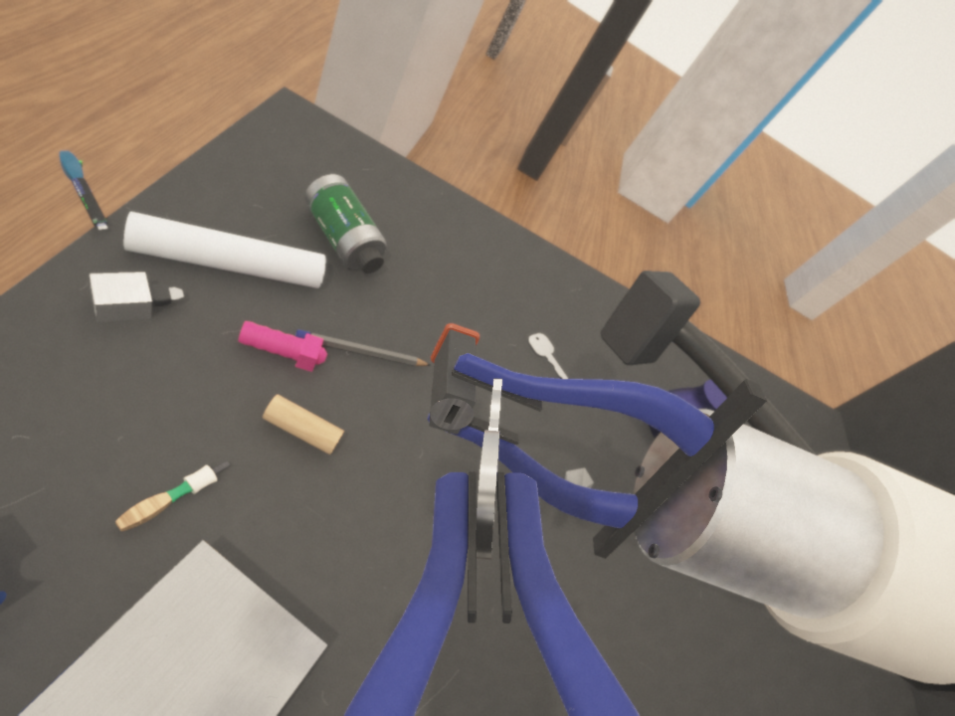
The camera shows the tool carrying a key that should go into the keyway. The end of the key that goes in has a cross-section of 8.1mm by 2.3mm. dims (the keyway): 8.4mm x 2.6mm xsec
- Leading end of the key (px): (498,381)
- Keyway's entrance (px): (451,414)
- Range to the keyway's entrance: 18.2 cm
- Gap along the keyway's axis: 8 mm
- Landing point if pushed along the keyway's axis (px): (497,364)

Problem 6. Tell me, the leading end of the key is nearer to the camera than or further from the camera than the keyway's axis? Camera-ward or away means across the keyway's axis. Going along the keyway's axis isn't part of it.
Nearer

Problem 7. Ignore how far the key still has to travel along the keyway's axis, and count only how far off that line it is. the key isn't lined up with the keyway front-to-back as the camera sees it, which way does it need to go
back, away from the camera

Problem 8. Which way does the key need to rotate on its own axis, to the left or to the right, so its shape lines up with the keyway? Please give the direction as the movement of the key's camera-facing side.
Right

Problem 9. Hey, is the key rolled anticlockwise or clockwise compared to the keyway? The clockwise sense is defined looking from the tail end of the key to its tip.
Anticlockwise

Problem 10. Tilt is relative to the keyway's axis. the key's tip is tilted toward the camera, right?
no

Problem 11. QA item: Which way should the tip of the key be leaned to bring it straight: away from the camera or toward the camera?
The tip should be leaned 7.6° toward the camera.

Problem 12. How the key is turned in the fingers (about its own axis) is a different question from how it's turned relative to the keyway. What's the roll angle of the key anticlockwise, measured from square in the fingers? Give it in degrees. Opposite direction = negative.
-0.3
